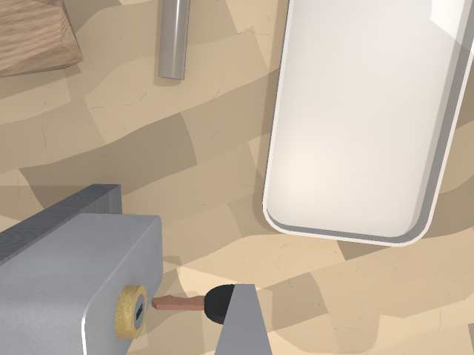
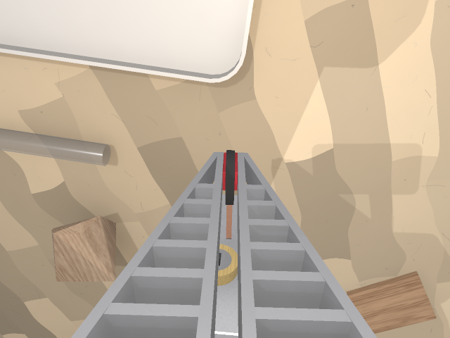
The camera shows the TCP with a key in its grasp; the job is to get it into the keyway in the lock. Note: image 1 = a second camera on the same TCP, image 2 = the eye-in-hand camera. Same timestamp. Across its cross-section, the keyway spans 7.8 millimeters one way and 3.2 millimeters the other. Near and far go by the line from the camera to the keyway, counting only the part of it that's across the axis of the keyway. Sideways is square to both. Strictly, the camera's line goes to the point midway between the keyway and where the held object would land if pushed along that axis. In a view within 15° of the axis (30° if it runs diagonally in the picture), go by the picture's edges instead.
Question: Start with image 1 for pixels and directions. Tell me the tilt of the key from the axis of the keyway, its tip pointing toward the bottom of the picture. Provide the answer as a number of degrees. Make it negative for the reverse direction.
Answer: 0.9
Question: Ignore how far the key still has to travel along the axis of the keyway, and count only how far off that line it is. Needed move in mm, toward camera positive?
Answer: 13.6 mm
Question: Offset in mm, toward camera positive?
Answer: -13.6 mm
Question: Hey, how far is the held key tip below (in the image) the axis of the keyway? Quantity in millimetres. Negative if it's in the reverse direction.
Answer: -3.9
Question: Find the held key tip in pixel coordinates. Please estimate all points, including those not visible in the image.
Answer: (152, 301)
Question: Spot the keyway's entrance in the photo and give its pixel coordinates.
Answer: (139, 311)
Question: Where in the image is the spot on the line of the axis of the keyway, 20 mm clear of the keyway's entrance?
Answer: (189, 313)
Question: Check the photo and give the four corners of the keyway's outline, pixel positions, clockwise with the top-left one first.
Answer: (142, 302), (142, 309), (136, 321), (136, 314)
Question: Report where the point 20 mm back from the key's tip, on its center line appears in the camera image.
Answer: (197, 302)
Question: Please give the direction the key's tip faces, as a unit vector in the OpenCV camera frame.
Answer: [-1.00, -0.01, 0.03]
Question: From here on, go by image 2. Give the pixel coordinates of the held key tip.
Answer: (228, 237)
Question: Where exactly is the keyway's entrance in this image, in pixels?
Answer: (217, 259)
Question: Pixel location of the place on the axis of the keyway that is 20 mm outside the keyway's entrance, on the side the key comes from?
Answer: (217, 224)
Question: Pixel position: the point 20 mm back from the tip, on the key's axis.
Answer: (229, 204)
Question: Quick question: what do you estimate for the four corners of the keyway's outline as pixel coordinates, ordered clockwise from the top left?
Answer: (214, 252), (221, 253), (219, 265), (212, 265)
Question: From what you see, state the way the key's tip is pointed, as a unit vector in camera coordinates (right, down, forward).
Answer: [-0.01, 0.87, 0.50]
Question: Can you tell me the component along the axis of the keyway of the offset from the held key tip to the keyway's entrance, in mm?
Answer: 1.1
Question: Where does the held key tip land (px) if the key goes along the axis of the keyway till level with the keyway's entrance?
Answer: (228, 239)
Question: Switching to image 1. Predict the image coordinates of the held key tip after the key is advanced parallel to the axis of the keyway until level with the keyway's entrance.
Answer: (149, 301)
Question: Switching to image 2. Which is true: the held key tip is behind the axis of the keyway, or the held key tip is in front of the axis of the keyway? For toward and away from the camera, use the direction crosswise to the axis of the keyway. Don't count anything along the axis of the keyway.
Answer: Behind
